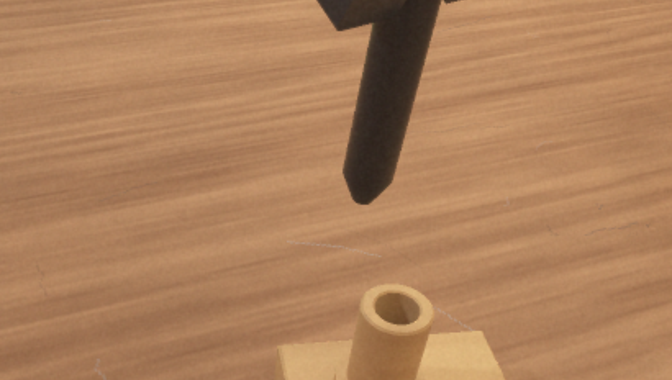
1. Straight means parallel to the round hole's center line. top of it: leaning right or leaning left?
right
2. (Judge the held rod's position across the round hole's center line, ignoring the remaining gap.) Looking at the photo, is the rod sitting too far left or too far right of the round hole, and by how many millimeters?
Too far left, 8 mm
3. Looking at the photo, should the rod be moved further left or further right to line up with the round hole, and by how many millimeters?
Further right, 8 mm
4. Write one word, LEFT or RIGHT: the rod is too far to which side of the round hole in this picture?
LEFT
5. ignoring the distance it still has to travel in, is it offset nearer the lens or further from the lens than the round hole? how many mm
nearer the lens, 6 mm
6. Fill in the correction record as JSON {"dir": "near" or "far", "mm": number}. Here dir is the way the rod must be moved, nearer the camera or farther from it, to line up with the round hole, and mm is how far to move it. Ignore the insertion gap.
{"dir": "far", "mm": 6}
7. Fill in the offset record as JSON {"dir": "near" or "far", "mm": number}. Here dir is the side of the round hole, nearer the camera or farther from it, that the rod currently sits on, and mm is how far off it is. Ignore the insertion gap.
{"dir": "near", "mm": 6}
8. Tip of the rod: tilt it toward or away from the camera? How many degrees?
Toward, 2°
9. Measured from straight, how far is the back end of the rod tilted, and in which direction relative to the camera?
2°, toward the camera
